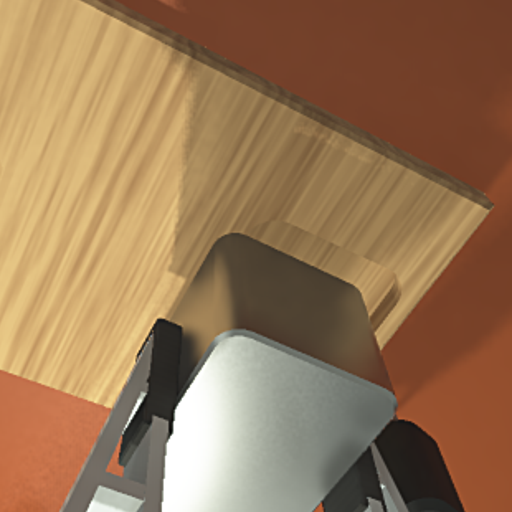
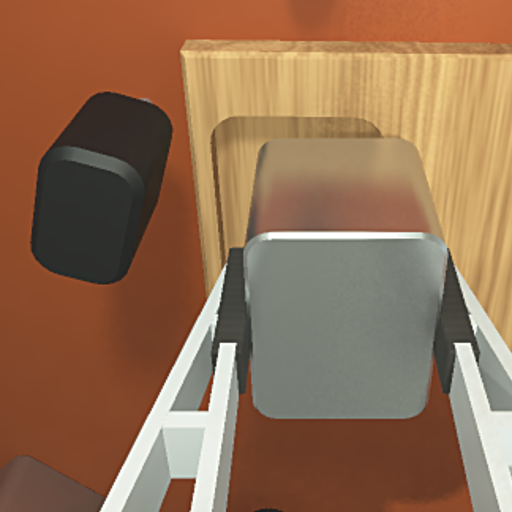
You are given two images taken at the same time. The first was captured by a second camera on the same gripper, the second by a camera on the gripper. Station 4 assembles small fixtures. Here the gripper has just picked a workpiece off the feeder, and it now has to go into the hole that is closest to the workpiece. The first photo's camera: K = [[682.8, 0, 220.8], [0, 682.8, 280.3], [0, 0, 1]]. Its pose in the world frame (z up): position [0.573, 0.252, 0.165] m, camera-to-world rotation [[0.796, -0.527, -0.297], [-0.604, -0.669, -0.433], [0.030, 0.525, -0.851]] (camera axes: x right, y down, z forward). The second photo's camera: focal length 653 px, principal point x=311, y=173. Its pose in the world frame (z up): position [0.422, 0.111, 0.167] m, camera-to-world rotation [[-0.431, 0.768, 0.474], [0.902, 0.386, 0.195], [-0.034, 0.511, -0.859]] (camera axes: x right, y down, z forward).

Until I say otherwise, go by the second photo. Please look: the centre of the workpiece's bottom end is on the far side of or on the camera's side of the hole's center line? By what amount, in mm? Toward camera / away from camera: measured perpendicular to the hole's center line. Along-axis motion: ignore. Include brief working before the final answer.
The second photo: leading end at x=336, y=226, hole at x=297, y=211
The first photo: leading end at x=246, y=339, hole at x=281, y=332
Let g be the gap along the axis, d the offset away from the second photo's camera, and s the offset to the right in the second photo
s ≈ 11.2 mm
In the second photo it looks 3.0 mm out along the axis: 0.56 g + 0.83 d - 0.04 s = 3.0
In the first photo it looks 0.4 mm out along the axis: 0.6 g - 0.62 d - 0.52 s = 0.4
Solving: g = 8.6 mm, d = -1.7 mm
=> 1.7 mm to the camera's side
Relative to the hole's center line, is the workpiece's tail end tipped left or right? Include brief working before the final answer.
Leading end at x=336, y=226
30 mm back along its center line: x=340, y=299
If it were straight, that would be at x=336, y=299
The difference has a component of 4.2 px right
At about 4.2 px/mm, that's 4.2 / 4.2 = 1.0 mm
Its tail end leans asin(1.0 / 30) = 2° that way, so its leading end points left
=> Right
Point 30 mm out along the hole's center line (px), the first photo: x=294, y=404
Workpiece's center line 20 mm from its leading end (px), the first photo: x=249, y=388
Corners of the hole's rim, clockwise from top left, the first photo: x=260, y=209, x=414, y=280, x=298, y=431, x=159, y=379
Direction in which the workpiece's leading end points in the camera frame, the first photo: [0.00, -0.51, 0.86]
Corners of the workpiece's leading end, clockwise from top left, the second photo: x=260, y=140, x=417, y=140, x=402, y=300, x=267, y=300
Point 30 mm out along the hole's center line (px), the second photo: x=291, y=278
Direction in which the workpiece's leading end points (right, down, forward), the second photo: [0.00, -0.51, 0.86]
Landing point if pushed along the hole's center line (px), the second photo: x=336, y=209
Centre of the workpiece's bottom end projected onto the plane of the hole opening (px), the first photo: x=244, y=321
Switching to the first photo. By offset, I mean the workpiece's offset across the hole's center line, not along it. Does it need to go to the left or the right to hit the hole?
right
